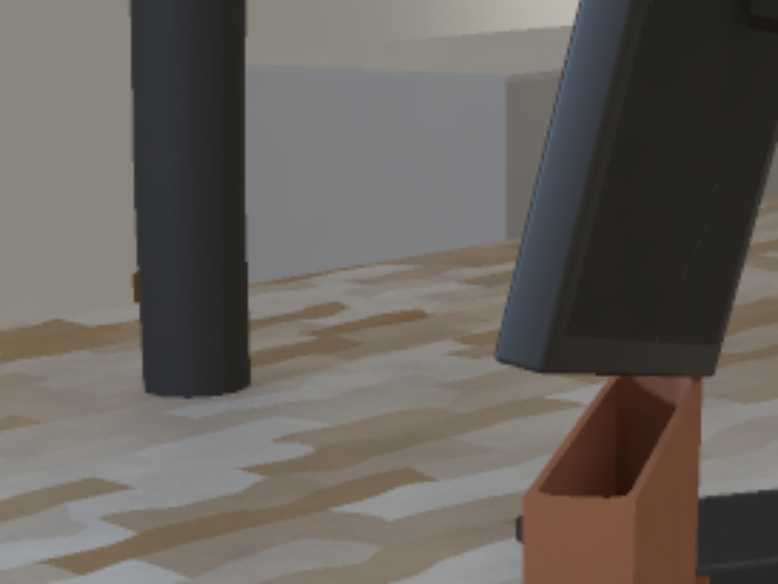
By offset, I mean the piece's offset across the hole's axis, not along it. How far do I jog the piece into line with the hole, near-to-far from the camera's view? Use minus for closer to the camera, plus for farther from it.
-2.6 mm
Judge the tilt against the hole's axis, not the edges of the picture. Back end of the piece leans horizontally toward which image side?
Right
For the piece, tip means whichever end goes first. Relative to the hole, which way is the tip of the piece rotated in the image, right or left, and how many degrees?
Left, 13 degrees
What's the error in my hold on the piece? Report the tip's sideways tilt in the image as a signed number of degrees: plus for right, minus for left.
-13°
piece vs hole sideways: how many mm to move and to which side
1.5 mm, right
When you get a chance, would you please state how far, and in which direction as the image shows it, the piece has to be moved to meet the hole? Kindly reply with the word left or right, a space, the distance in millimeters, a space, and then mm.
right 1.5 mm
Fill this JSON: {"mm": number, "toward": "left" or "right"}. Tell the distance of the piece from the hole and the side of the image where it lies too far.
{"mm": 1.5, "toward": "left"}
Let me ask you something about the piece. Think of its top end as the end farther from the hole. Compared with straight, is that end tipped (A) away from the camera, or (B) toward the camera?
A
